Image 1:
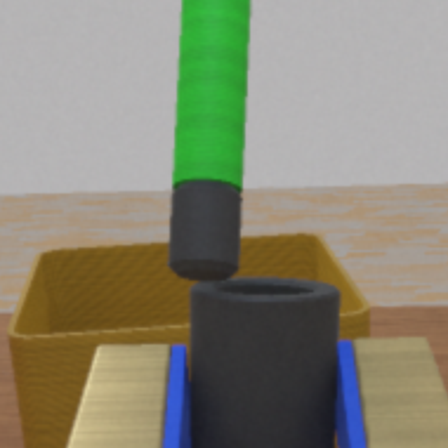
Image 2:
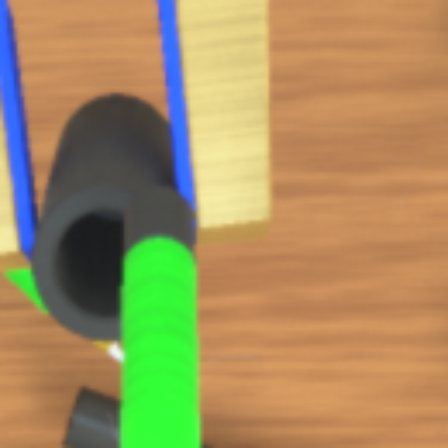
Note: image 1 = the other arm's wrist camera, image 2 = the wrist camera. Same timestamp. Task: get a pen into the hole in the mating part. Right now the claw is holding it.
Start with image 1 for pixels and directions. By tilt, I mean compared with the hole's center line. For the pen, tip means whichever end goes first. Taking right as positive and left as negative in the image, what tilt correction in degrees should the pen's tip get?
2°
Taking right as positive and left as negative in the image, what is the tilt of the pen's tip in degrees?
-2°
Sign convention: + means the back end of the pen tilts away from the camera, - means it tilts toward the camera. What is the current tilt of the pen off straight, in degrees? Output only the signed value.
+20
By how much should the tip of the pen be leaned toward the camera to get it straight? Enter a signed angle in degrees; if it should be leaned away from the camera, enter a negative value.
-20°
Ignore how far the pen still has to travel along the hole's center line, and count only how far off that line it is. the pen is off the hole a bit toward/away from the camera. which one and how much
toward, 6.0 mm
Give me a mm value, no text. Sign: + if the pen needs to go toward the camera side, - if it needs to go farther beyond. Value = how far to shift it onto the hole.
-6.0
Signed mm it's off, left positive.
7.7 mm
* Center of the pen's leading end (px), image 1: (203, 275)
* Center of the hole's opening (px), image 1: (265, 286)
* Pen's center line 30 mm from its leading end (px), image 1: (214, 37)
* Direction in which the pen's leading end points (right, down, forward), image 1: [-0.04, 0.99, -0.10]
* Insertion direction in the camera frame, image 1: [-0.02, 0.97, 0.25]
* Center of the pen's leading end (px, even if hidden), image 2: (159, 212)
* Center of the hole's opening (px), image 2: (105, 266)
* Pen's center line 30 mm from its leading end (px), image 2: (160, 384)
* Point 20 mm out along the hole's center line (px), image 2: (98, 320)
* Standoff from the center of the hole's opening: 2.1 mm
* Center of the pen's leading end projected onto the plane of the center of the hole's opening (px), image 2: (159, 207)
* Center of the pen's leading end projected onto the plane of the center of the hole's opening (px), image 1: (203, 293)
